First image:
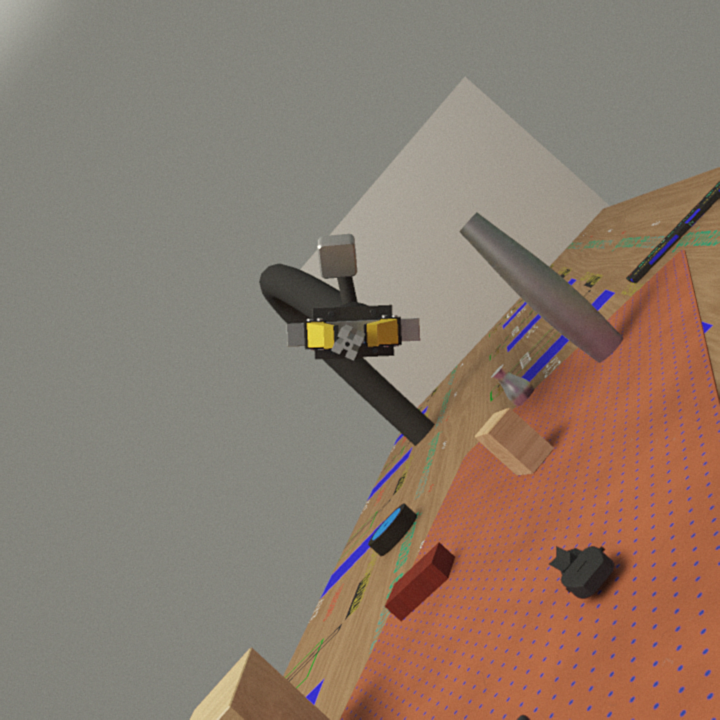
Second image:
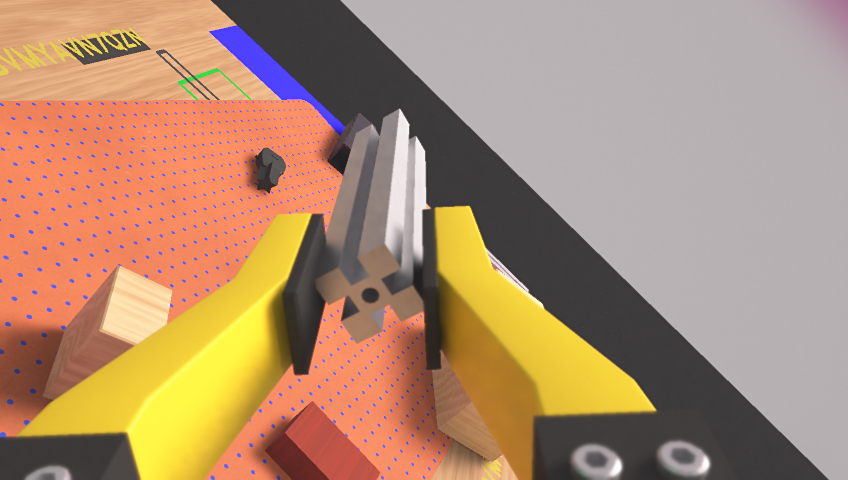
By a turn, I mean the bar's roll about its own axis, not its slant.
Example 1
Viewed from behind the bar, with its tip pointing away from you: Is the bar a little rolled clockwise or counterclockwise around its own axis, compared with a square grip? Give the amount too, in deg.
counterclockwise, 27°
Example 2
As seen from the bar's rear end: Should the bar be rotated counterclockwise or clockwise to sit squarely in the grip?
clockwise
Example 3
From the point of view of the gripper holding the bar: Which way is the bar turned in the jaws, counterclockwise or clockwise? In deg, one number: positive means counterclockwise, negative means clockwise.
27
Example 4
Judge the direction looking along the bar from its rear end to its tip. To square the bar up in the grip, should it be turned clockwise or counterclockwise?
clockwise
